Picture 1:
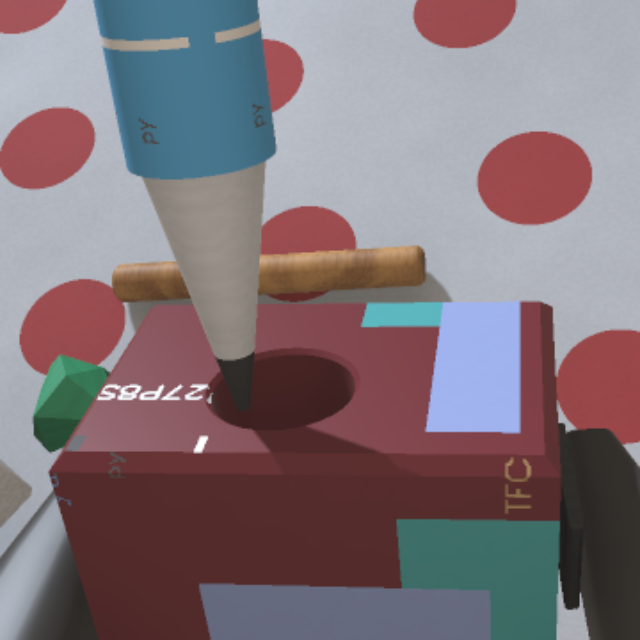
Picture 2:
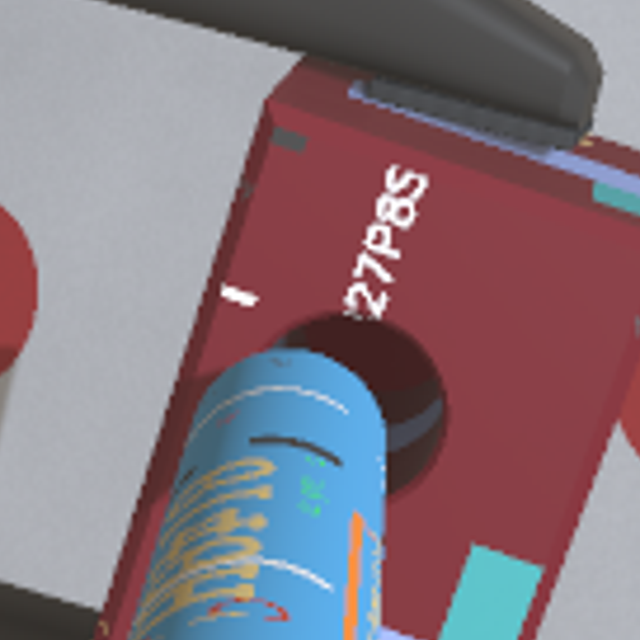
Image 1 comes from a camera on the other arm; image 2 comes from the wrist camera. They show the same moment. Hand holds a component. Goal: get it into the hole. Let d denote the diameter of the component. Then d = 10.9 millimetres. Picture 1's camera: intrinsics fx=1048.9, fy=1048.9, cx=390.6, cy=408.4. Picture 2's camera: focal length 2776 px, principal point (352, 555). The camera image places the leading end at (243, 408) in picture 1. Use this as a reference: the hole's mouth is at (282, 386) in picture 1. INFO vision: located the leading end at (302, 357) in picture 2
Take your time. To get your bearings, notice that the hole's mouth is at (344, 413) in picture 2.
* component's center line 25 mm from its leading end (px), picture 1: (193, 101)
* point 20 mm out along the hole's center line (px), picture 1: (250, 160)
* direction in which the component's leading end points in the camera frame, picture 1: [0.08, 0.87, 0.48]
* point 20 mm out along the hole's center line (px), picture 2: (309, 500)
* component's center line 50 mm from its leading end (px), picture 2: (261, 612)
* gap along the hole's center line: 0 mm
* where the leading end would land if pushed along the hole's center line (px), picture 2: (303, 356)
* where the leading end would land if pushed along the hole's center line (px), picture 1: (243, 409)
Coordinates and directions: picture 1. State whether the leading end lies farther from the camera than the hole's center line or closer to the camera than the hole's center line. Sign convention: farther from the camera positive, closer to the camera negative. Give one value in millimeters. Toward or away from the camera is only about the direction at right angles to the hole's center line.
-3
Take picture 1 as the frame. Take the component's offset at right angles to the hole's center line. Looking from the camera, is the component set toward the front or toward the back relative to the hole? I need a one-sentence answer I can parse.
It is set toward the front.
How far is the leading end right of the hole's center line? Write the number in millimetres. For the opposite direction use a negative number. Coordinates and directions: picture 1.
-4
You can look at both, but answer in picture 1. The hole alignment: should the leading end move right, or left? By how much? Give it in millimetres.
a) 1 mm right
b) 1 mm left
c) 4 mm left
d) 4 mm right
d
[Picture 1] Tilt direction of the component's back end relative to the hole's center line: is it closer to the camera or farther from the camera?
farther
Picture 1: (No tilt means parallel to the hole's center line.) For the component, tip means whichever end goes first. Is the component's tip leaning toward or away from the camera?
It's leaning toward the camera.
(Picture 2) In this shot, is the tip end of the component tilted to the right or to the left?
It's tilted to the left.
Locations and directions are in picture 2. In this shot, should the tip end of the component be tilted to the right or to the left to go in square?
It should be tilted to the right.
